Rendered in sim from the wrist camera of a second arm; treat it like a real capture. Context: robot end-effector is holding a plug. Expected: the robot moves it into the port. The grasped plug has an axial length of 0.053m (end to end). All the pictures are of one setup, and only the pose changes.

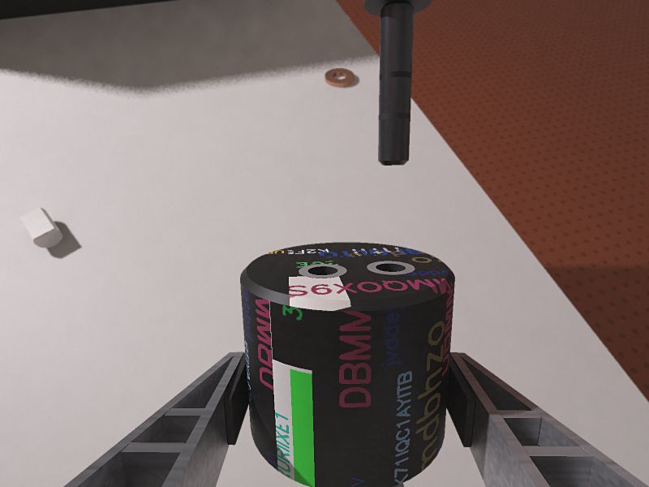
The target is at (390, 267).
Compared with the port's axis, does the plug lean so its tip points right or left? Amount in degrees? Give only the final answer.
0.0°

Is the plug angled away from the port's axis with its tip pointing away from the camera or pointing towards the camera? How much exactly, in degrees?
0.0°
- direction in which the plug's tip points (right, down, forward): [0.02, 0.97, 0.22]

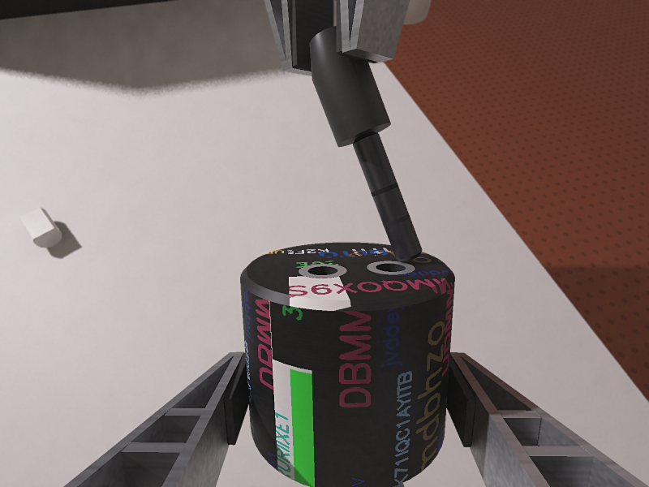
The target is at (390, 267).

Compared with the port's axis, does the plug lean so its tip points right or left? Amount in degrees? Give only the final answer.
21.8° right

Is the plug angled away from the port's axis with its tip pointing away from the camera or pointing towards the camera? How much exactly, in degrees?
2.3° towards
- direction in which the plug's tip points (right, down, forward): [0.37, 0.92, 0.10]

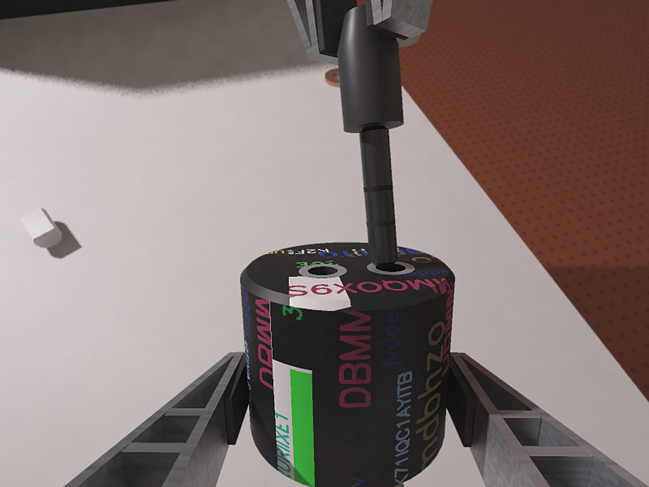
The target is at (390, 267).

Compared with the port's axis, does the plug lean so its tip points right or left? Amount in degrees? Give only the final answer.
5.5° right

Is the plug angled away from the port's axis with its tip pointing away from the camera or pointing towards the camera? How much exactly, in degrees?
4.0° towards
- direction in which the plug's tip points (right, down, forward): [0.10, 0.99, 0.14]

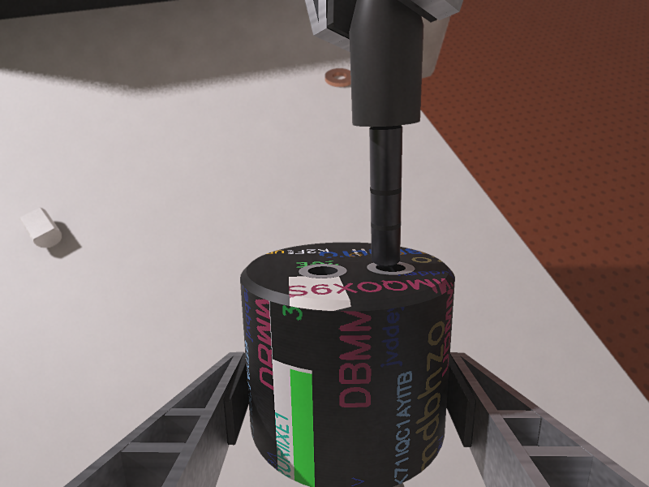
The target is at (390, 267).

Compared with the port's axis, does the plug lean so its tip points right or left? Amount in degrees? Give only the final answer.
1.0° right

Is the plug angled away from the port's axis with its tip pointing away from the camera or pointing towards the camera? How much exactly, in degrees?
10.9° away
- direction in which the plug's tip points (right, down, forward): [0.07, 0.92, 0.40]

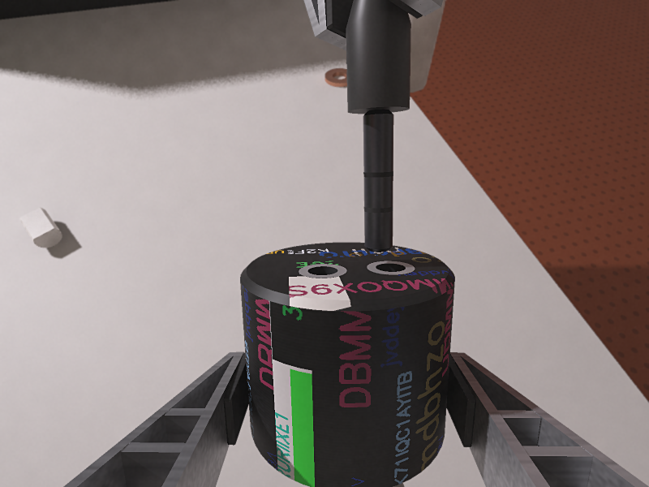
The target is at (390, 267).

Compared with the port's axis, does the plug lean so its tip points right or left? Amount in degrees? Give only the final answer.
1.1° right

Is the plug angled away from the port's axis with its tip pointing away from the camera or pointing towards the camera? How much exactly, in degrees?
1.1° away
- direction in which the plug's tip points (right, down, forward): [0.04, 0.97, 0.24]

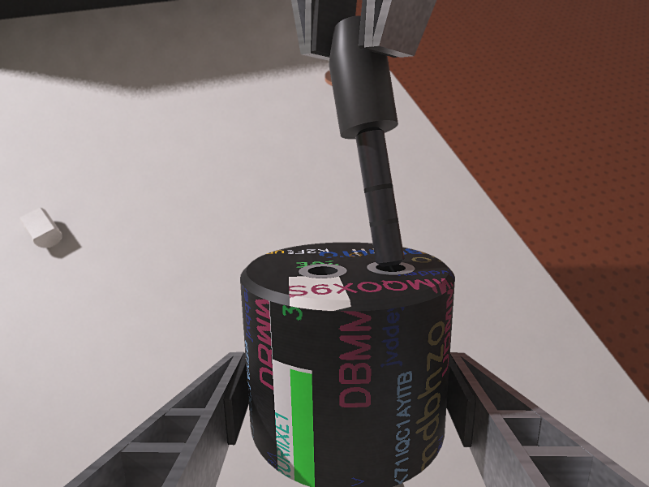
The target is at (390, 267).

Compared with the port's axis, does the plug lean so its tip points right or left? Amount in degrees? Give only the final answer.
10.4° right

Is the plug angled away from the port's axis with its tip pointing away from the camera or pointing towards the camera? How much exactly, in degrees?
9.6° towards
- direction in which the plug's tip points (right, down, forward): [0.16, 0.99, 0.03]

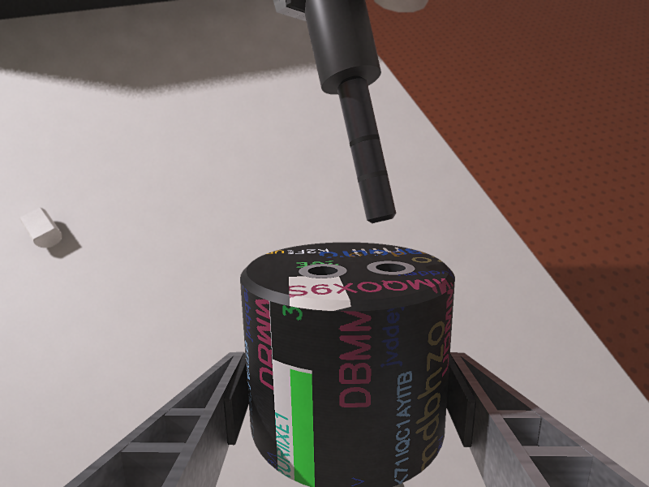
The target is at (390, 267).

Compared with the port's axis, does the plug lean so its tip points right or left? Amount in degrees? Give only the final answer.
13.7° right

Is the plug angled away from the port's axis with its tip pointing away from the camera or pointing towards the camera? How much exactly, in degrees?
9.8° towards
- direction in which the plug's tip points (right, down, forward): [0.22, 0.98, 0.02]

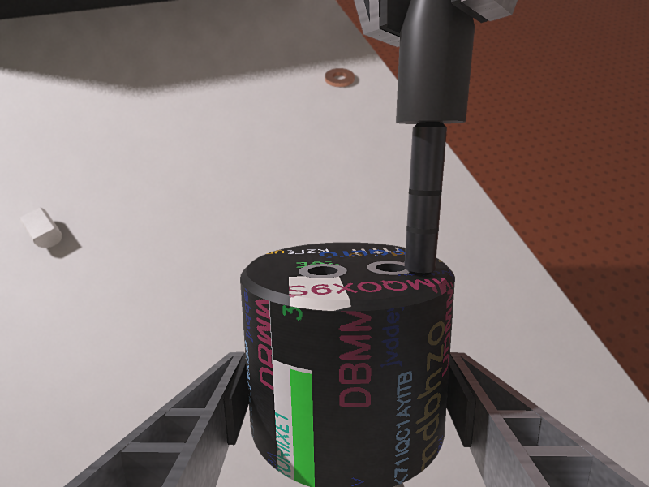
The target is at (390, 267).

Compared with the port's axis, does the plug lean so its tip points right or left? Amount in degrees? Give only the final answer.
1.4° left

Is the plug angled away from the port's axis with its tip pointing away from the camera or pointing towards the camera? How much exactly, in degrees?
1.9° away
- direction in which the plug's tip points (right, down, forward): [0.00, 0.97, 0.26]
